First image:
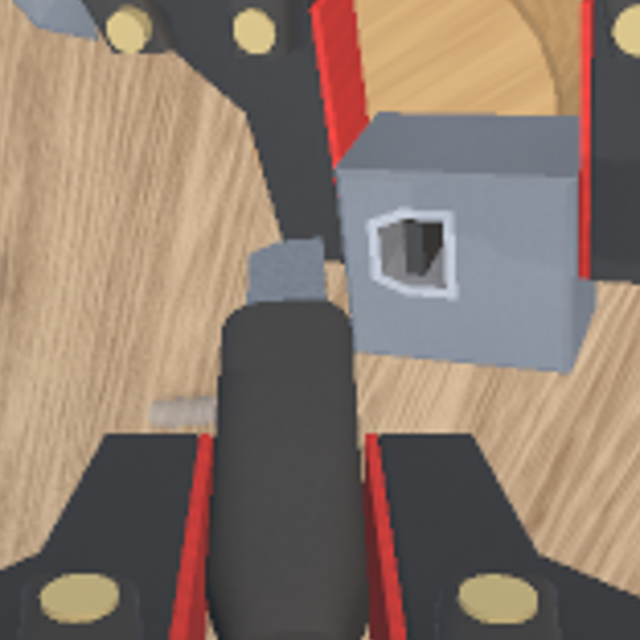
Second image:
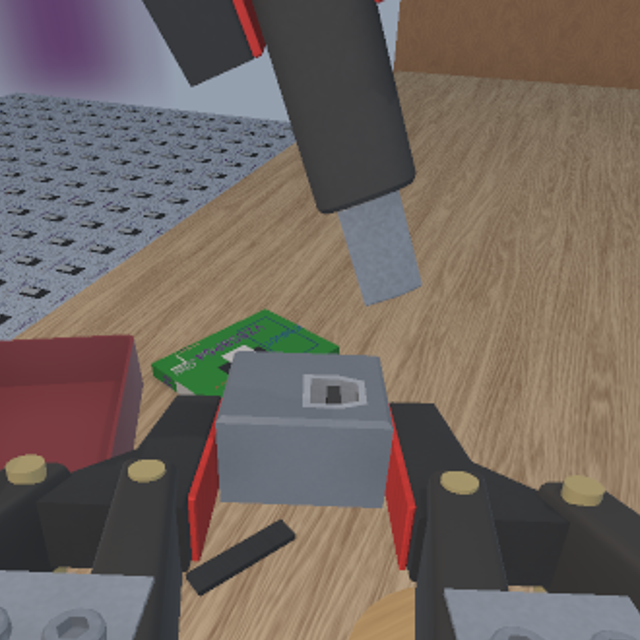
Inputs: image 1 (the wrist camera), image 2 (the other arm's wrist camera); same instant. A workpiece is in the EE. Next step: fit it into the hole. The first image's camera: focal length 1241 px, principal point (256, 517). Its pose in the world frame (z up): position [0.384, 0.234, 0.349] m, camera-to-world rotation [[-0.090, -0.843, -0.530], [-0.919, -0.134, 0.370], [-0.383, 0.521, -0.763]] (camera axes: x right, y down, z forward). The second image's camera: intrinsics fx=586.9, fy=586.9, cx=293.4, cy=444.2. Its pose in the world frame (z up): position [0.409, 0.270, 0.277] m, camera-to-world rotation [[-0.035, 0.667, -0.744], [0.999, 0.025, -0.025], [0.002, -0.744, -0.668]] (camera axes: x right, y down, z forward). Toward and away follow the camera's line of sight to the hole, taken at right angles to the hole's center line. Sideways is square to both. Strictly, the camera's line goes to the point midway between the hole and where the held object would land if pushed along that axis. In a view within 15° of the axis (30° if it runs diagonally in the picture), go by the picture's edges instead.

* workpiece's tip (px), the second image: (392, 289)
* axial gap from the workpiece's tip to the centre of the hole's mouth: 0.0196 m
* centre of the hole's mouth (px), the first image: (412, 253)
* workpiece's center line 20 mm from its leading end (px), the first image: (288, 401)
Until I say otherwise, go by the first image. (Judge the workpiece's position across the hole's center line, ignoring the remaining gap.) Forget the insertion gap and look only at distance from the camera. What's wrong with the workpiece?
Too close to the camera.
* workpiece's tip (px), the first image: (288, 274)
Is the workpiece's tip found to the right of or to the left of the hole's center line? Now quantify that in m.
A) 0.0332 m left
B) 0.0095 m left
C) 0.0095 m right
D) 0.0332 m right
B
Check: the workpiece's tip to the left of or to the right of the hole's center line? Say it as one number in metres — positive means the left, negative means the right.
0.0095
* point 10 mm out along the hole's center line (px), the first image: (384, 298)
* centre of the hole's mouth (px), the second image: (334, 391)
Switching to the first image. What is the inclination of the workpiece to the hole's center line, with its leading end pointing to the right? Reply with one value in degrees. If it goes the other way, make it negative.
-19.5
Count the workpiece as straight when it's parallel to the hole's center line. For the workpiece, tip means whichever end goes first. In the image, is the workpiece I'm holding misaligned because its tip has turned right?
No
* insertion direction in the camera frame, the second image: [-0.02, 0.83, 0.56]
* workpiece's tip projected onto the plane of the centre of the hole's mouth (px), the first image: (353, 186)
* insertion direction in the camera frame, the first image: [0.38, -0.63, 0.68]
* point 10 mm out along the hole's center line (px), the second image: (338, 332)
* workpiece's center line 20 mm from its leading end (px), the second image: (347, 123)
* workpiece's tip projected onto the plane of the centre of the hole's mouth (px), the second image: (377, 418)
